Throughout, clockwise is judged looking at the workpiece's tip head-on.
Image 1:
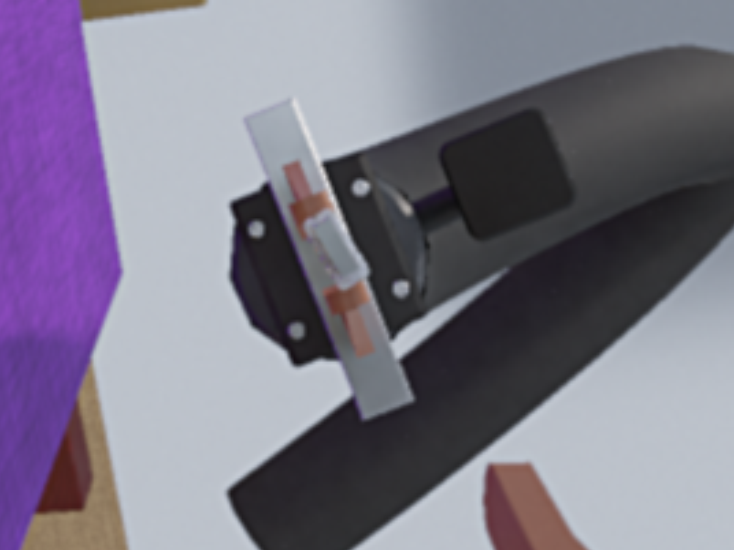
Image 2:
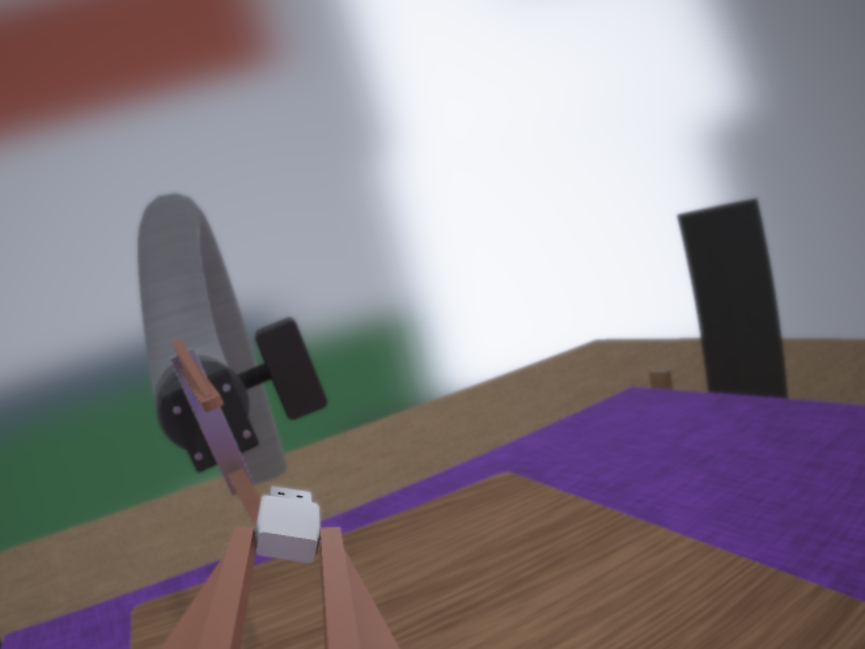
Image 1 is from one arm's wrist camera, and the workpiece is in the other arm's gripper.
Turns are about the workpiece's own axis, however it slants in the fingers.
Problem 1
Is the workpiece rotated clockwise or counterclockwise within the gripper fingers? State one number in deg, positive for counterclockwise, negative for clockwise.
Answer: 10
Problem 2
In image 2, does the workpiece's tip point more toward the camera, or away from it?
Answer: Away
